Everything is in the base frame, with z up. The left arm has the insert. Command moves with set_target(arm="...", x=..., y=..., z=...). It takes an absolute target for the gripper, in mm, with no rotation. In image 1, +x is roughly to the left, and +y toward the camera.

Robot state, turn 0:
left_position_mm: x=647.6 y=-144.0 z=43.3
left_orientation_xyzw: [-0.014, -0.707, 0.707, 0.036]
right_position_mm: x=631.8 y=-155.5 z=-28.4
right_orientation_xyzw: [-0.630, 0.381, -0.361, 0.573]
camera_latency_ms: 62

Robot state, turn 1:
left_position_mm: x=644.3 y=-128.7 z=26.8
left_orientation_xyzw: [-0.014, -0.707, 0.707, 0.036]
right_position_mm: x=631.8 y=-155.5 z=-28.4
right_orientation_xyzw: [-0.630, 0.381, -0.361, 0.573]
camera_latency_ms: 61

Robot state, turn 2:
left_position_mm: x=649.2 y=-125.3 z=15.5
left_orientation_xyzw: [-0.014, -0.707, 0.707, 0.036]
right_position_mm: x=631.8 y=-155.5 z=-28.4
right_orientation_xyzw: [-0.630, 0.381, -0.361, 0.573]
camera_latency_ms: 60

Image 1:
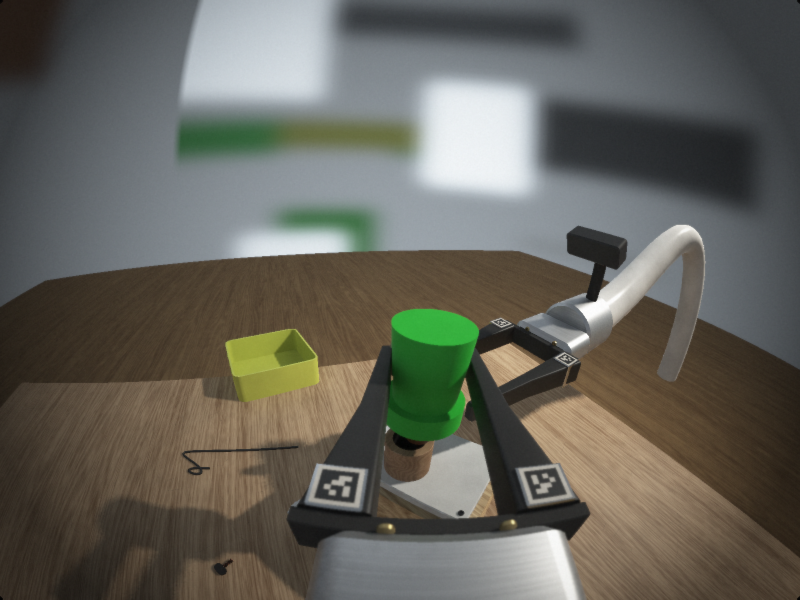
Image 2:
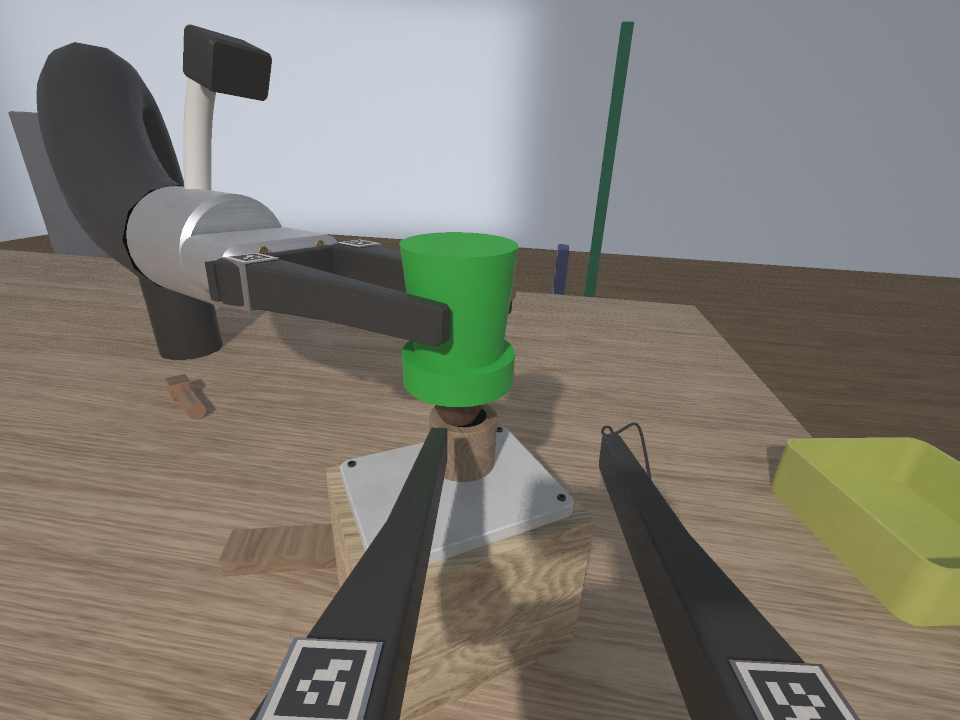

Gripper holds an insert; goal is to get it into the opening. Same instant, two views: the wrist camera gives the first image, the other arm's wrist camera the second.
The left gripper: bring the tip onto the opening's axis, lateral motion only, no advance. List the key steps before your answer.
Now at x=649.2 y=-125.3 z=15.5
Move by x=5.3 y=0.2 z=0.0
x: 649.2 + 5.3 = 654.5
y: -125.3 + 0.2 = -125.1
z: 15.5 + 0.0 = 15.5
Answer: set_target(arm="left", x=654.5, y=-125.1, z=15.5)
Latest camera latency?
60 ms
